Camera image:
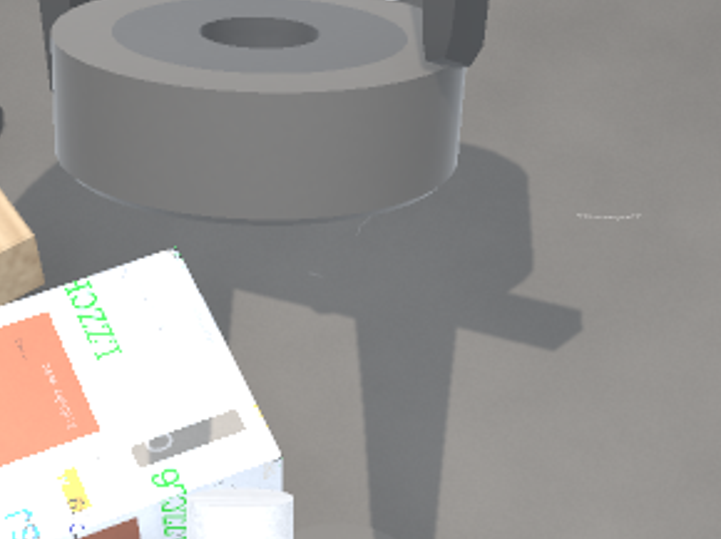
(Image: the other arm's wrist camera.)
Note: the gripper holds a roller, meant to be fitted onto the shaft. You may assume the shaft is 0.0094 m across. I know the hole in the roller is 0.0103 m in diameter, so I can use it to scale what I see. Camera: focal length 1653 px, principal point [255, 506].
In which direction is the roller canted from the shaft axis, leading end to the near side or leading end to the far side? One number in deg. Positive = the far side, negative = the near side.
19

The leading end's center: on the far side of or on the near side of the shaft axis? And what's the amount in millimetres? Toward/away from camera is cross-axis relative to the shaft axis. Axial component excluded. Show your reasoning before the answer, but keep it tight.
Leading end at [256, 156], shaft at [240, 497]
Gap along the axis ≈ 29.4 mm
Pushed straight on, it lands at [256, 483]
Its miss has a component of 13.8 px to the far side
Scale that way ≈ 2.01 px/mm
Offset = 13.8 / 2.01 = 6.9 mm
=> 6.9 mm to the far side

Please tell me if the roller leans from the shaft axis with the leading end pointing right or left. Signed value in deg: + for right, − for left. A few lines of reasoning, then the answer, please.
Leading end at [256, 156]
10 mm back along its center line: [259, 43]
If it were straight, that would be at [256, 40]
The difference has a component of 3.0 px right
At about 11.57 px/mm, that's 3.0 / 11.57 = 0.3 mm
Its tail end leans asin(0.3 / 10) = 2° that way, so its leading end points left
=> -2

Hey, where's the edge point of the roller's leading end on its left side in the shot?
[56, 151]

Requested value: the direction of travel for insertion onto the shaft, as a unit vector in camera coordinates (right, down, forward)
[0.00, 0.98, 0.19]

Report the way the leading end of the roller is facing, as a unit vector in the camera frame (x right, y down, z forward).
[-0.03, 0.86, 0.51]
